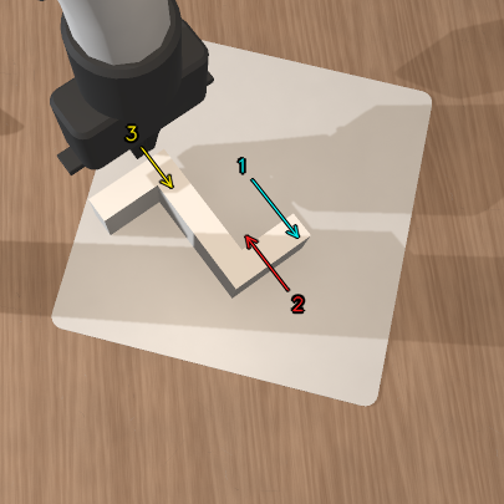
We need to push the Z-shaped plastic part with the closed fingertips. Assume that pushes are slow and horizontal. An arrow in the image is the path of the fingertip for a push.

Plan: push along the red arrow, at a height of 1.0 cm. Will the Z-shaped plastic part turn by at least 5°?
Yes
